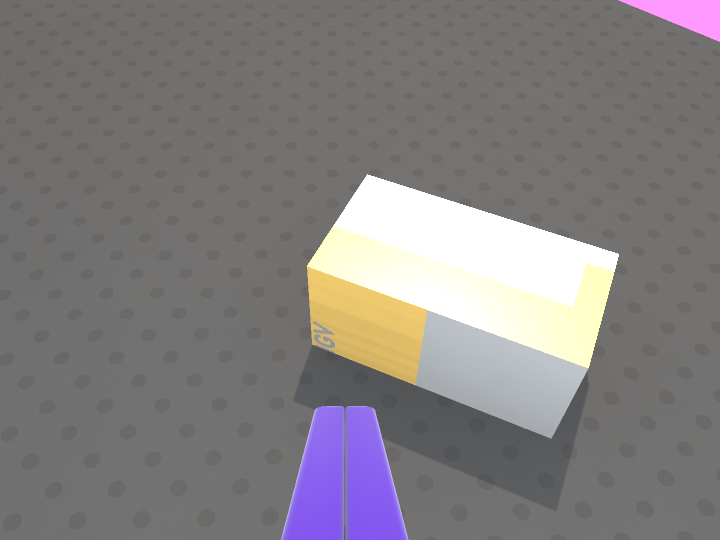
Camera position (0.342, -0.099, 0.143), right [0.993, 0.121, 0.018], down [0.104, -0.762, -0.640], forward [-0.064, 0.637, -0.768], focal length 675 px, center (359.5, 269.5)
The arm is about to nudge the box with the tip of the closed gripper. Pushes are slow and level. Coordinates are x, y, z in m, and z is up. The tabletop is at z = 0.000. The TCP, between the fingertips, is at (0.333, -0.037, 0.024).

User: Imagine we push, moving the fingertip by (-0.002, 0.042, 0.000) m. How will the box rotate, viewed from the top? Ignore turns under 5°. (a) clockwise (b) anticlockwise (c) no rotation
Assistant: a

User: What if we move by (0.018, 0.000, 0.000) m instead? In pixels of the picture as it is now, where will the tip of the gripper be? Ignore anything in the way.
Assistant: (437, 426)
